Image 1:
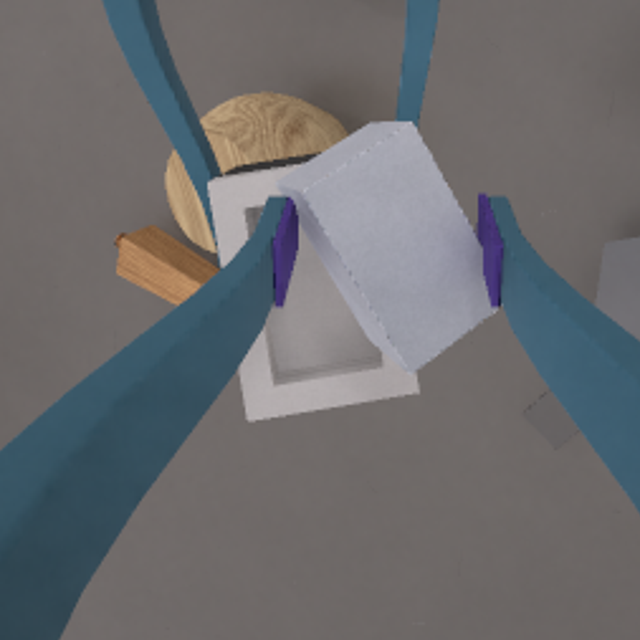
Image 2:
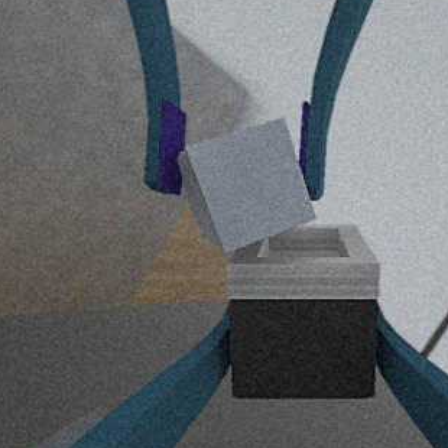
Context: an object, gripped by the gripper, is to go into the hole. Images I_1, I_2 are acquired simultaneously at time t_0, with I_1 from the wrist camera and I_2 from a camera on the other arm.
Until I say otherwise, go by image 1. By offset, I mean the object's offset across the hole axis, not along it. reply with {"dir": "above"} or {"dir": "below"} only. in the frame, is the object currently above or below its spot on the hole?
{"dir": "above"}
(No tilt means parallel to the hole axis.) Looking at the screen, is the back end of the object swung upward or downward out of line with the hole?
upward
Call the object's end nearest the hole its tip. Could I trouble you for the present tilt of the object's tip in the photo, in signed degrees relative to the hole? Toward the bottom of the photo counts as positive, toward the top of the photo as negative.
+2.8°
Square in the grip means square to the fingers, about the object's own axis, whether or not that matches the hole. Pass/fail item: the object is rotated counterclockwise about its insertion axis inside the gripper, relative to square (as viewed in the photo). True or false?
True
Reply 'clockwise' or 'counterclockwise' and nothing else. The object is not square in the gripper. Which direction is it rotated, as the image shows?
counterclockwise
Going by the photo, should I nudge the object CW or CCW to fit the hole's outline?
Nudge it 21.4° CW.
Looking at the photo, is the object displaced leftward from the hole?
No
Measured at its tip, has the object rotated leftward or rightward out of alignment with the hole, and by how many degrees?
Leftward, 17.5°
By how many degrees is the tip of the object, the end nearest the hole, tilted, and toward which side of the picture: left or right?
17.5° to the left
